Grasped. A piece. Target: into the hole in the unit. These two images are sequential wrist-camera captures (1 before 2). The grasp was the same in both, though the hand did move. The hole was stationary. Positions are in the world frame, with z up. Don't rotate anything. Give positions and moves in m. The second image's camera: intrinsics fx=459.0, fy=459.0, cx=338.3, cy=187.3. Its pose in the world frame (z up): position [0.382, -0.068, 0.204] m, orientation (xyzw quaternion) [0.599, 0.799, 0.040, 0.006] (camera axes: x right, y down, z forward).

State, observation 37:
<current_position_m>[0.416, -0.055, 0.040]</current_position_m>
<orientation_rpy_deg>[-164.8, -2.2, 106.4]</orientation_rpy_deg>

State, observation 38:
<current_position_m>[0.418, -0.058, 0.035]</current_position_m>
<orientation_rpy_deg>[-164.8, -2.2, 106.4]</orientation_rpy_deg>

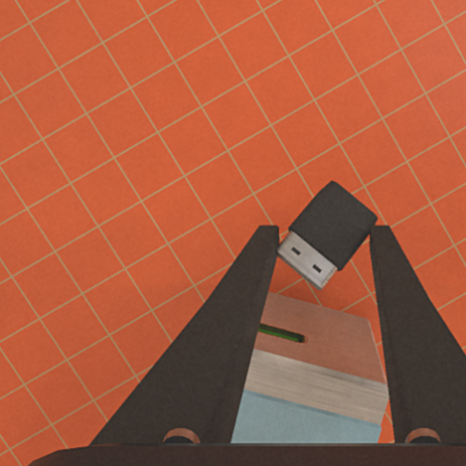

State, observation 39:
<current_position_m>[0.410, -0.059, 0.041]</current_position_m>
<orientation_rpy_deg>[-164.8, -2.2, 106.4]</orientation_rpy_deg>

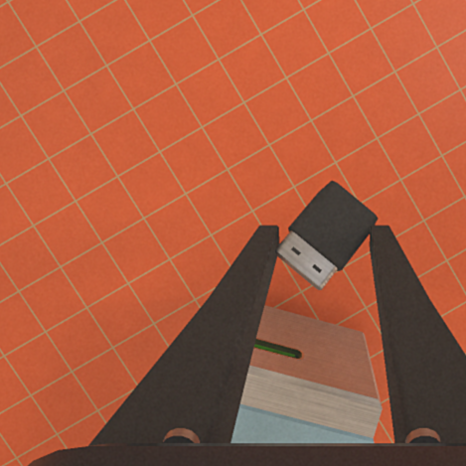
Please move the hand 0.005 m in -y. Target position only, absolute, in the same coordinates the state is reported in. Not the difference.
[0.410, -0.064, 0.041]
